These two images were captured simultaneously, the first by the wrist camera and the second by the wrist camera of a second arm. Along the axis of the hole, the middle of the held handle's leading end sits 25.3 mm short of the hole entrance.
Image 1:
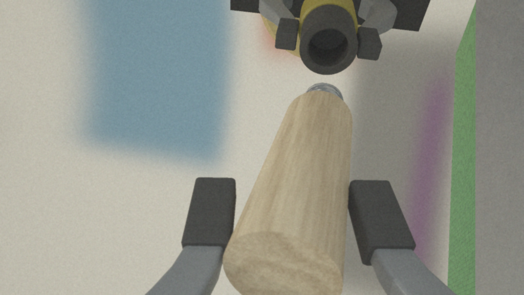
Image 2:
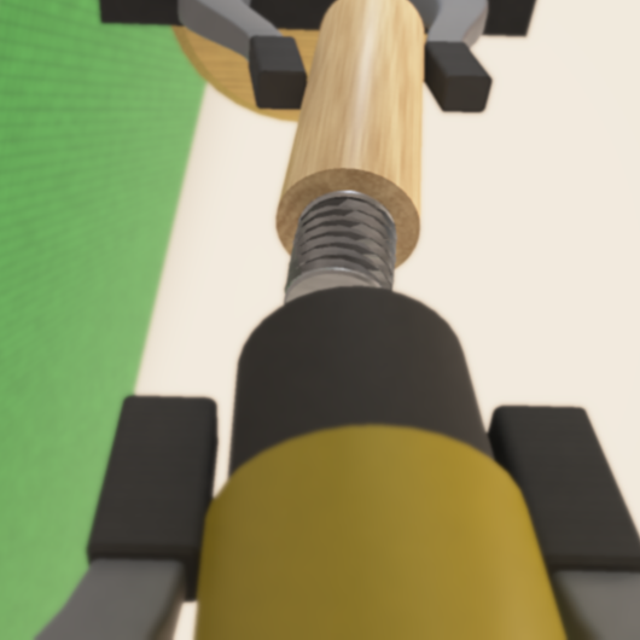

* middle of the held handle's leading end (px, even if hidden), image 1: (323, 101)
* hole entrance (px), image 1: (328, 49)
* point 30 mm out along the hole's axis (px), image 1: (329, 84)
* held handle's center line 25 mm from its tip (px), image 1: (315, 130)
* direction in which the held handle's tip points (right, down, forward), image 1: [0.25, -0.50, 0.83]
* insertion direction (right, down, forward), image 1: [0.14, -0.65, 0.75]
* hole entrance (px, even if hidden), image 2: (350, 379)
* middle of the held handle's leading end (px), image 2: (336, 311)
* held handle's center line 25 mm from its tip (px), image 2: (350, 203)
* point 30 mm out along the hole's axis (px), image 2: (337, 232)
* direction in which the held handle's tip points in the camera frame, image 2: [-0.14, 0.69, -0.71]
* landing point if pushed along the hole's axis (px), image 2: (346, 445)
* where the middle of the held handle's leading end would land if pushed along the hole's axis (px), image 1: (323, 70)

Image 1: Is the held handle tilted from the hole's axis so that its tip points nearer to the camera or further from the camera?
further

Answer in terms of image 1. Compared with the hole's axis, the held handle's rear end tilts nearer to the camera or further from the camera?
nearer

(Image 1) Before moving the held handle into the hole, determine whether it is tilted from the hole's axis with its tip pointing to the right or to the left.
right

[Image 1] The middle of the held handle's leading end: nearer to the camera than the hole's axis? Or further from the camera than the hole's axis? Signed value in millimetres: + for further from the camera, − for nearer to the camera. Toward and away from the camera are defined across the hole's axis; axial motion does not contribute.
9.9

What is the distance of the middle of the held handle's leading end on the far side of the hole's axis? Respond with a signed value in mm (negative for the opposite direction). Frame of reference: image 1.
9.9
